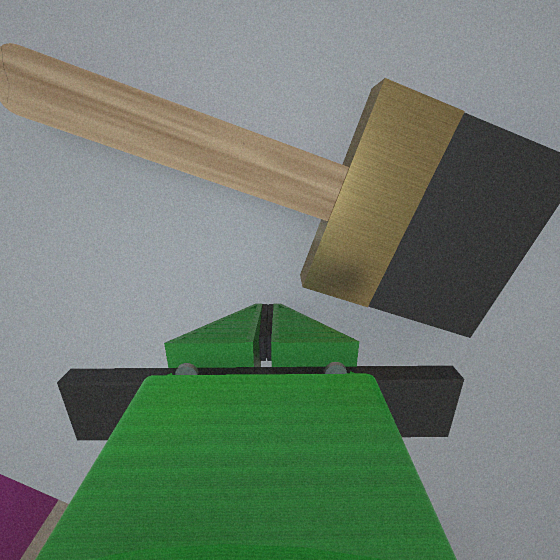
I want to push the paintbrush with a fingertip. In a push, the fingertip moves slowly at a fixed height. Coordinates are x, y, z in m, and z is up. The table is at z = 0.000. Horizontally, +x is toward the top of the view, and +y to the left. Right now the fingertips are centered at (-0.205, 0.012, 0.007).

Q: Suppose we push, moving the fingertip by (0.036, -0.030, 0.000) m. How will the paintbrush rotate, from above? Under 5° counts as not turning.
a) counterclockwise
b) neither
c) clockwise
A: a

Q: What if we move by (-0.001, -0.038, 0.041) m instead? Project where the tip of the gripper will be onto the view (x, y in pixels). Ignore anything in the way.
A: (402, 385)

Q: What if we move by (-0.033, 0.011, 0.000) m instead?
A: (244, 380)

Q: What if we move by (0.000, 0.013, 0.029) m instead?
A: (223, 359)

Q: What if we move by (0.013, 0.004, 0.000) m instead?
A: (257, 284)
